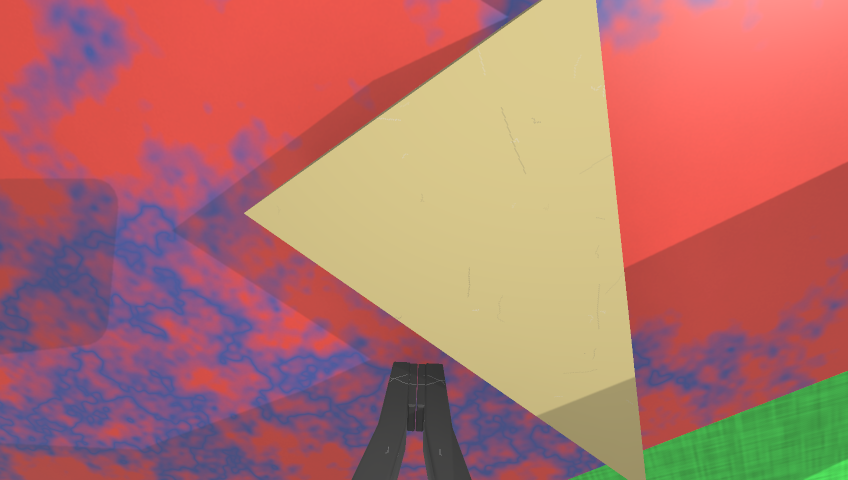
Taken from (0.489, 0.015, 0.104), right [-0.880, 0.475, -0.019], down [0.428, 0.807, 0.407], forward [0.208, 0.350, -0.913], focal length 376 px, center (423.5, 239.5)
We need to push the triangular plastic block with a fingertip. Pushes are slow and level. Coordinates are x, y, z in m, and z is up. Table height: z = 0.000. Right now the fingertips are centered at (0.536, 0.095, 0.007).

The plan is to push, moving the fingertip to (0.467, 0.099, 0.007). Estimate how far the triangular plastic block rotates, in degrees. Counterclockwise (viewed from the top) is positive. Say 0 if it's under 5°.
33

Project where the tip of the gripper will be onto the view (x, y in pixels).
(626, 301)

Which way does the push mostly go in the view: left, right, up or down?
right

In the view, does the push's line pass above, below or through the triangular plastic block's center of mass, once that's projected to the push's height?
Below it
